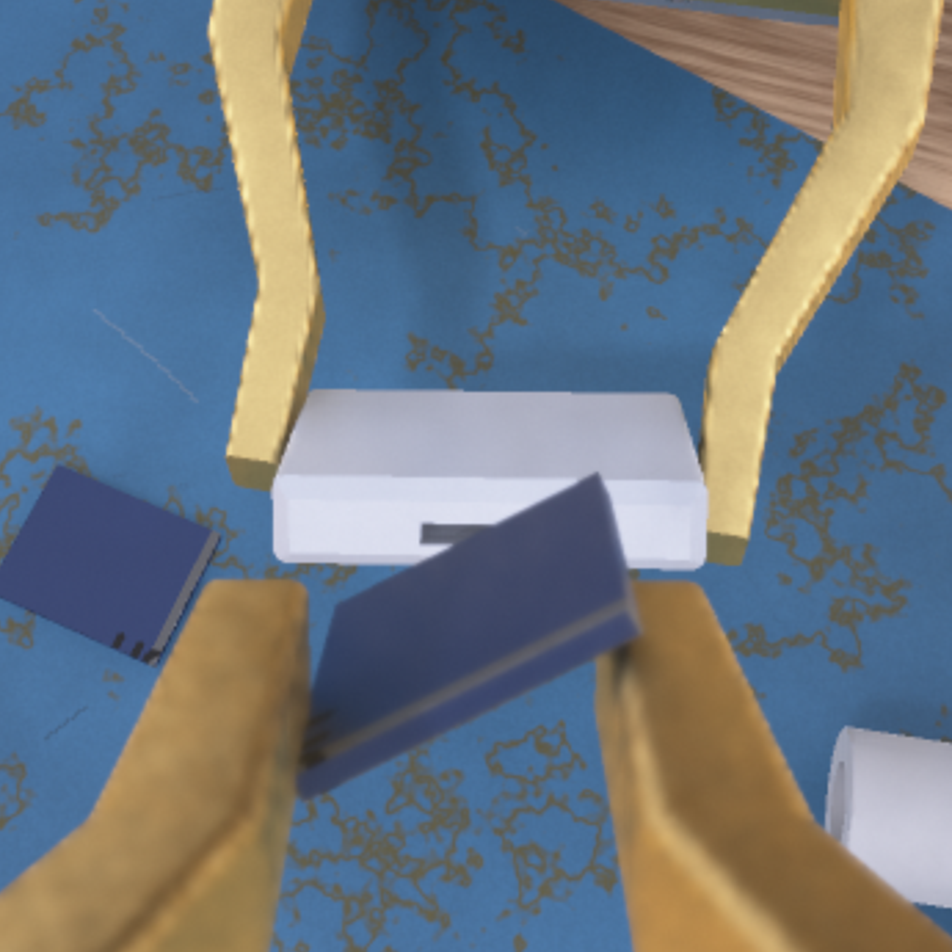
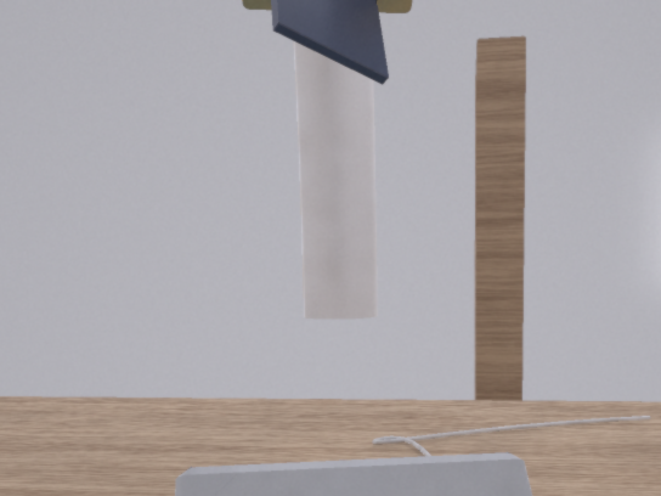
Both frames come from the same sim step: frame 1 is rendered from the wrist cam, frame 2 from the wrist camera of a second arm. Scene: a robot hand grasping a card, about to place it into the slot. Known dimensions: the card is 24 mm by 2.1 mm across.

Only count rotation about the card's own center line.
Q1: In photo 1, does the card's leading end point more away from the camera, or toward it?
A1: Away

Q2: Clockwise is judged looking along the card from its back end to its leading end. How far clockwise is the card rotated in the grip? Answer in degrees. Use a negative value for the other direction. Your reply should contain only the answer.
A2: -28

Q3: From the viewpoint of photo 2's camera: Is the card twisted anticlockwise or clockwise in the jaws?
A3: Clockwise

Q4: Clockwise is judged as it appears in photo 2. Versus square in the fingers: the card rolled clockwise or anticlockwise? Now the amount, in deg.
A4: 28° clockwise
